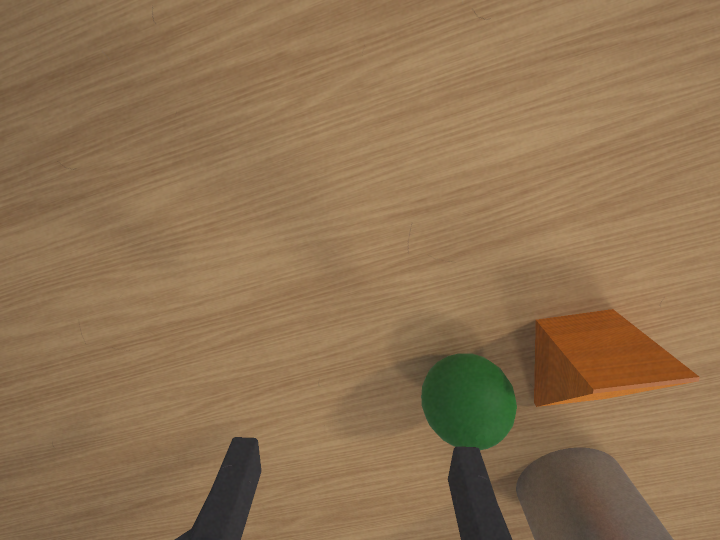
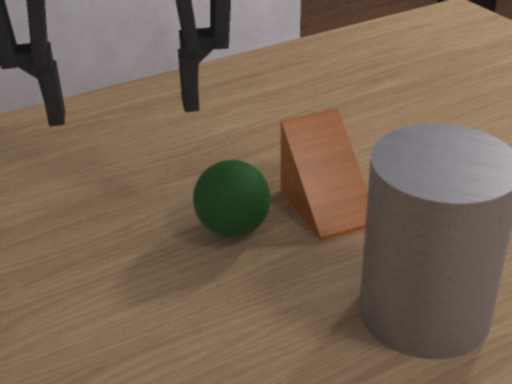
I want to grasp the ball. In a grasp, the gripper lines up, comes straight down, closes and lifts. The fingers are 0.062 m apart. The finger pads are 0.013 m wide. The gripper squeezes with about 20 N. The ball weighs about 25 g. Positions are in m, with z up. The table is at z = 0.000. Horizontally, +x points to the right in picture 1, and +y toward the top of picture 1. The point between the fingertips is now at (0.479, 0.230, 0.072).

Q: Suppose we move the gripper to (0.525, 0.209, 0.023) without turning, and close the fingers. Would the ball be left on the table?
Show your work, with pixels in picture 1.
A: Open fingertips: (390, 397) and (521, 403)
Their height above the table: 0.023 m
Way in: clear.
The fingers overlap it by 0.020 m from their tips.
Width at the pads: 0.042 m
Once gripped, the pads press on it about 10° from head-on.
Weight: about 25 g
Center of mass: (467, 399), 0.001 m horizontally from the middle of where it's gripped
The pads can hold that.
Answer: No.

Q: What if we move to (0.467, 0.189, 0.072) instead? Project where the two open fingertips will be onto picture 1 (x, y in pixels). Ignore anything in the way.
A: (242, 532) and (407, 539)

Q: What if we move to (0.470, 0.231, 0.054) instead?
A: (249, 411) and (414, 418)

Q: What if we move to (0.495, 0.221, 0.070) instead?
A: (310, 471) and (492, 479)
